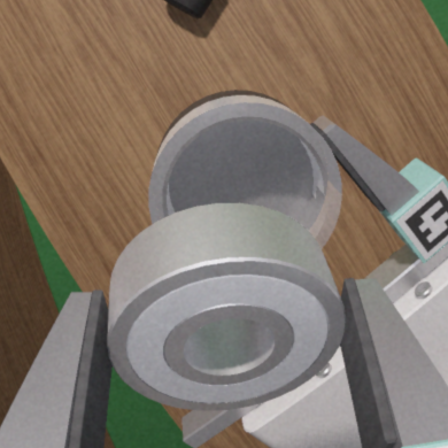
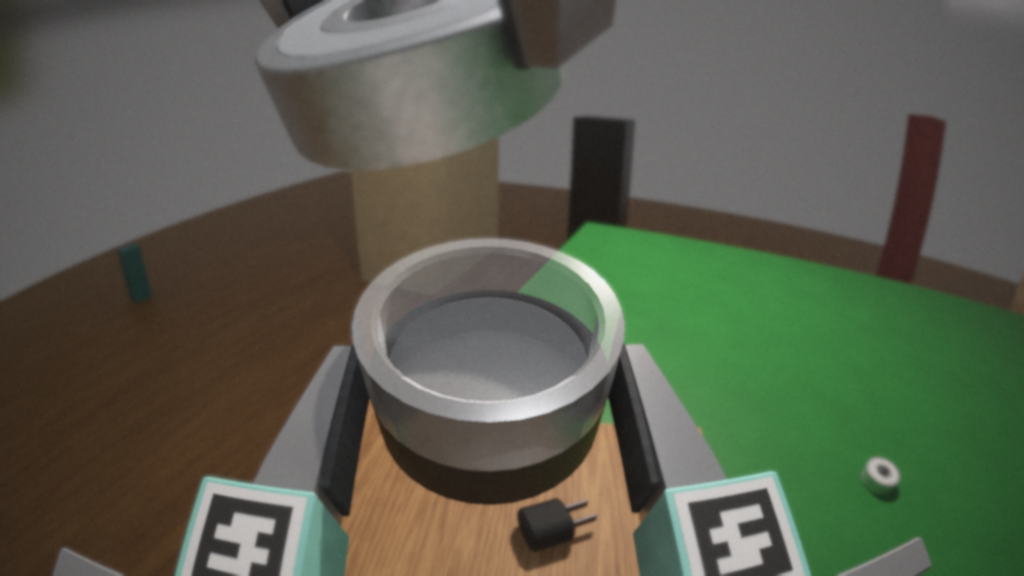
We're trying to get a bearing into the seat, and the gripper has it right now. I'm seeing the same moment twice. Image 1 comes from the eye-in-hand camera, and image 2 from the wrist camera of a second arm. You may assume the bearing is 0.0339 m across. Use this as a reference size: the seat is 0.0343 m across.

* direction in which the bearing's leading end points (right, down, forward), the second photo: [0.12, 0.60, 0.79]
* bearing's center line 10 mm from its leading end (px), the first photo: (228, 341)
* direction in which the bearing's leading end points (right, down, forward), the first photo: [-0.14, -0.61, 0.78]
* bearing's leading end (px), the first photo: (219, 291)
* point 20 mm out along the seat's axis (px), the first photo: (258, 236)
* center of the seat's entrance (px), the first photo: (247, 200)
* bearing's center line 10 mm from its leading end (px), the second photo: (402, 9)
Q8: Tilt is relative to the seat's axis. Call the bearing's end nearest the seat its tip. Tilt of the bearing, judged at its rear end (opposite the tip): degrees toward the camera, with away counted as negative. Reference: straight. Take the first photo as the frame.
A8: -18°
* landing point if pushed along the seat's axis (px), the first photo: (211, 217)
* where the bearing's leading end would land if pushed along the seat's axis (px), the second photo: (436, 299)
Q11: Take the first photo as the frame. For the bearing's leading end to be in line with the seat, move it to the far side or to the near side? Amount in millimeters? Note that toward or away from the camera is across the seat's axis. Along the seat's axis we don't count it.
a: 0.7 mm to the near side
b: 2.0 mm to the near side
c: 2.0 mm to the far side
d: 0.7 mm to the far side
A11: b
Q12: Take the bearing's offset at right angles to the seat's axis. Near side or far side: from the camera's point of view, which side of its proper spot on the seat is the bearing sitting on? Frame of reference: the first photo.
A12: Far side
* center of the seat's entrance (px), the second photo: (488, 309)
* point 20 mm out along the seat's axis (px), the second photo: (488, 189)
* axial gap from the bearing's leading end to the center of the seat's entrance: 33.4 mm
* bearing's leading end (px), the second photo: (422, 84)
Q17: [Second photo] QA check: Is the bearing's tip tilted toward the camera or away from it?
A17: The tip is tilted 15° away from the camera.
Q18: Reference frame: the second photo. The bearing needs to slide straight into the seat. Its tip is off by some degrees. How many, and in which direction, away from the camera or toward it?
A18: 15 degrees, away from the camera.
